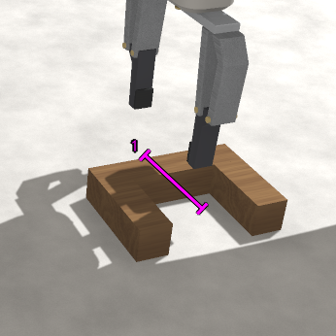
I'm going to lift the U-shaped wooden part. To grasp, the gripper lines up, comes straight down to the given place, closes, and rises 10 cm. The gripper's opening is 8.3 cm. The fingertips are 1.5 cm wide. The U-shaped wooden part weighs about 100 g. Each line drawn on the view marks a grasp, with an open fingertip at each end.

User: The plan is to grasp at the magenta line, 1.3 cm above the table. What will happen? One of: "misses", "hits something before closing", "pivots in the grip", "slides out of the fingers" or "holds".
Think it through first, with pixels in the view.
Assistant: Open fingertips: [144, 155] and [202, 208]
Way in: clear.
The fingers overlap it by 1.4 cm from their tips.
Width at the pads: 2.5 cm
Once gripped, the pads press on it head-on.
Weight: about 100 g
Center of mass: [177, 192], 2.2 cm horizontally from the middle of where it's gripped
The pads can hold that.
Answer: holds
